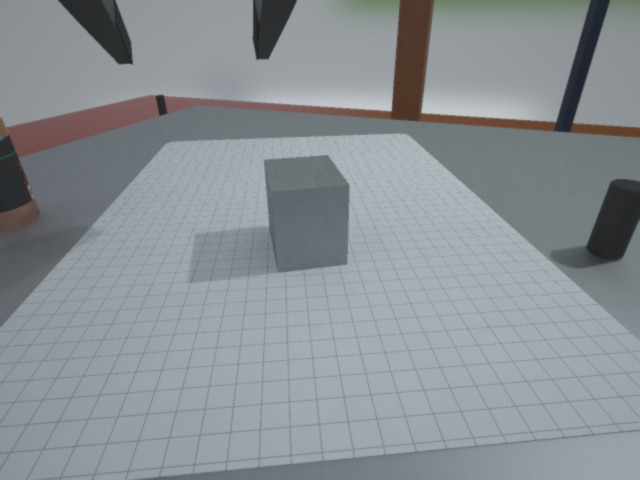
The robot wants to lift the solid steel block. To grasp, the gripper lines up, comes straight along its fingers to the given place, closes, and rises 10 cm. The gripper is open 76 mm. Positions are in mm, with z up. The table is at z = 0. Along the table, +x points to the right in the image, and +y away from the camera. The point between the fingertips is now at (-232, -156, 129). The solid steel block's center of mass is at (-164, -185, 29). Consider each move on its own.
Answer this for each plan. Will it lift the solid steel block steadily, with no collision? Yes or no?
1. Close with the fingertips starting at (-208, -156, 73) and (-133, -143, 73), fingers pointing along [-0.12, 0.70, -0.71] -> No
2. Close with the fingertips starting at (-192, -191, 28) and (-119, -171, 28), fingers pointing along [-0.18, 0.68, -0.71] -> Yes
